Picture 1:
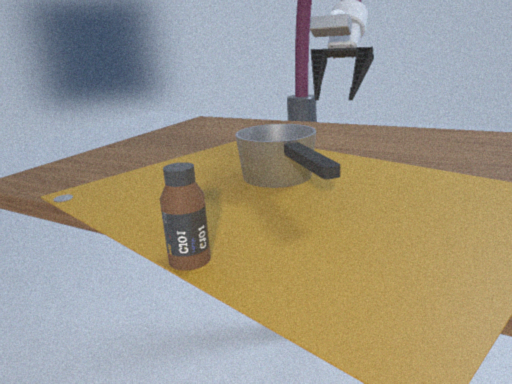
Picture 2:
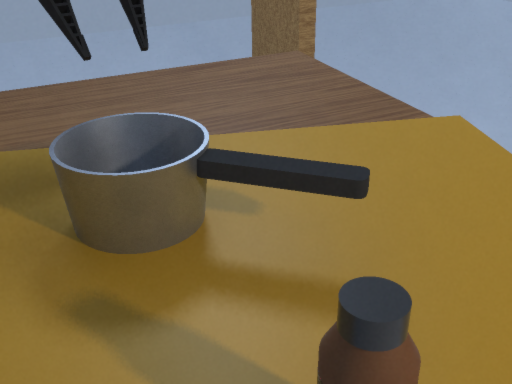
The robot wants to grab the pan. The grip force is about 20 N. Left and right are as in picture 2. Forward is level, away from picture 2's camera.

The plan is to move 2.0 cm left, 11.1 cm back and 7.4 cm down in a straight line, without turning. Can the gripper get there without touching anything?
Yes
